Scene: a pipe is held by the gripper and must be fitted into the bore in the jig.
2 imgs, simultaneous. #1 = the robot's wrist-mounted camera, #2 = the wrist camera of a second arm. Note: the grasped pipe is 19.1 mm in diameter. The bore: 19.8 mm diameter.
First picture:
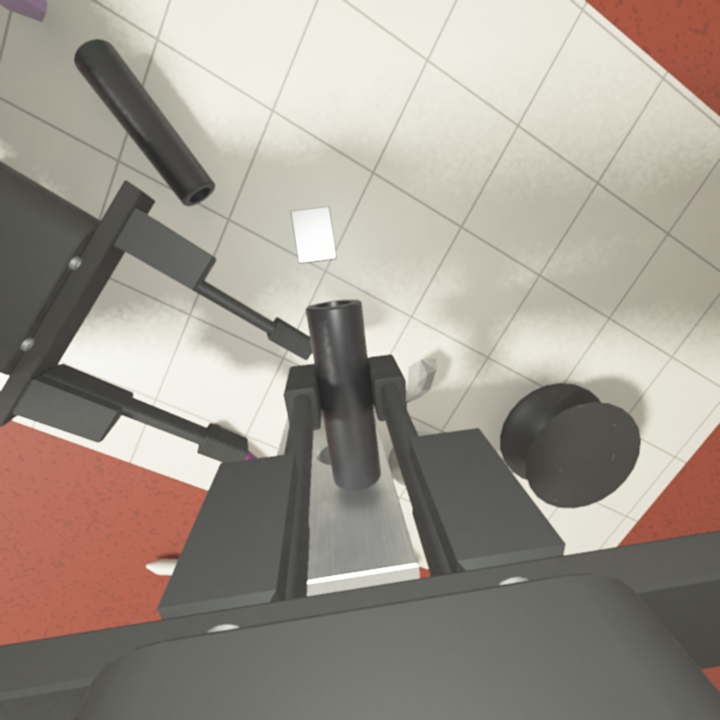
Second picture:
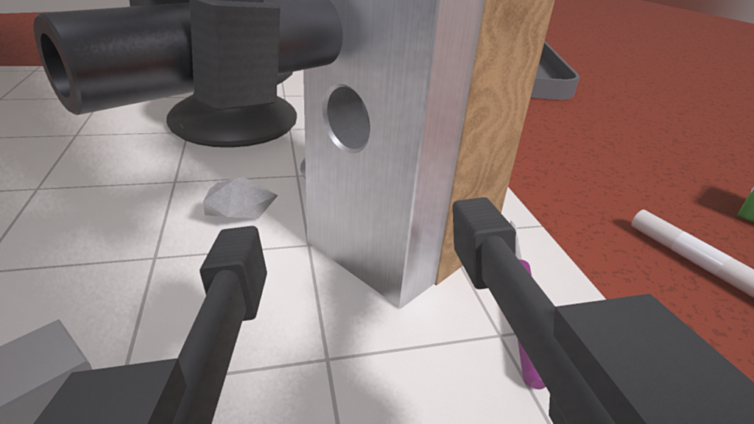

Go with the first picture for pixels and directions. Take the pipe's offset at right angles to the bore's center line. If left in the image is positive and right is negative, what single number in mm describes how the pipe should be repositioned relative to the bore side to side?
+6.3 mm

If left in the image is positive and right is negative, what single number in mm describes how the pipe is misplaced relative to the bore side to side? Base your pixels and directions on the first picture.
-6.3 mm

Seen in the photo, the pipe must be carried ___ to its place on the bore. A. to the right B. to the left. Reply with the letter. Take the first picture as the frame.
B

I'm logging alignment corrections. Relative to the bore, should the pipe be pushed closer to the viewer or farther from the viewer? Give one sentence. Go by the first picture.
It should be pushed farther from the viewer.

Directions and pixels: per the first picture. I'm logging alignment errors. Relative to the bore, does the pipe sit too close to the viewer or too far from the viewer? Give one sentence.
It sits too close to the viewer.

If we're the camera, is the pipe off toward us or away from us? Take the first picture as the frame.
toward us
